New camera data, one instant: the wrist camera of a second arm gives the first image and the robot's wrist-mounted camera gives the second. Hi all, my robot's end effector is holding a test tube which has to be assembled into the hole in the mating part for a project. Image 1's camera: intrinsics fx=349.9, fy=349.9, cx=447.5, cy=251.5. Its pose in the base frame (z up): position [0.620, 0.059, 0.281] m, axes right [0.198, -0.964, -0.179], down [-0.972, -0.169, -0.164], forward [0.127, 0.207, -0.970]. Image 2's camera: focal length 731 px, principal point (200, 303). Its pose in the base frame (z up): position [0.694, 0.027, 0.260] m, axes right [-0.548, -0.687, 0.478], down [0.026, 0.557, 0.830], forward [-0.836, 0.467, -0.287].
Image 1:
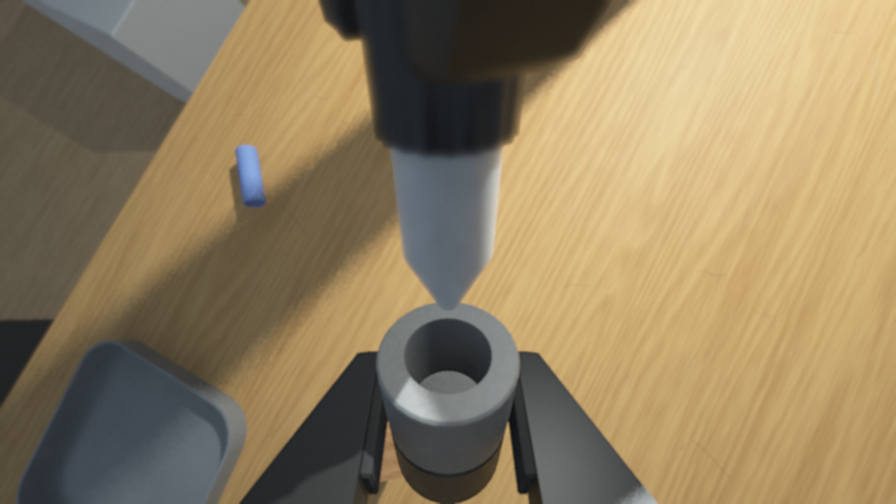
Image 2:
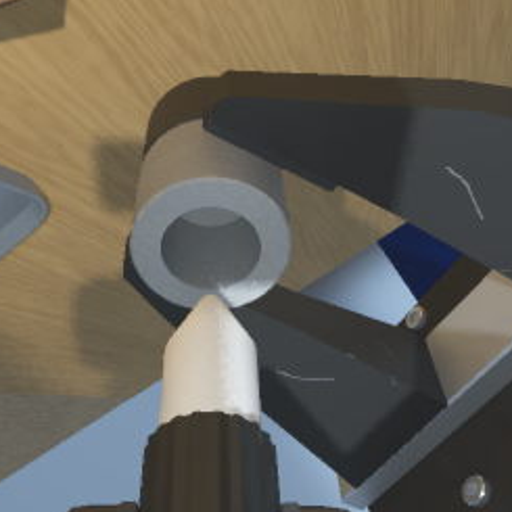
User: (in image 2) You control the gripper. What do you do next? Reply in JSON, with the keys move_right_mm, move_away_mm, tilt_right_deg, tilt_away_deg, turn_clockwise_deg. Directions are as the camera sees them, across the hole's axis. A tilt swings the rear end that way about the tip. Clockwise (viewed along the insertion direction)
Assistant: {"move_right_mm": -0.1, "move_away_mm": 0.0, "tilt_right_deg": 0, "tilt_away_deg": 0, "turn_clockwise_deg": 0}
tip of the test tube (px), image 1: (448, 303)
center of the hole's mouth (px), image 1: (448, 352)
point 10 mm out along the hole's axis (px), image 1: (448, 308)
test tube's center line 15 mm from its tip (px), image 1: (447, 206)
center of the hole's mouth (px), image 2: (210, 250)
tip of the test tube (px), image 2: (210, 302)
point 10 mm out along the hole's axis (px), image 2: (210, 296)
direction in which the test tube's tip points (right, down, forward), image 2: [0.01, -0.64, 0.77]
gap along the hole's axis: 11.1 mm
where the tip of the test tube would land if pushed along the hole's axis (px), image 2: (211, 250)
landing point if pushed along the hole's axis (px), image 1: (448, 352)
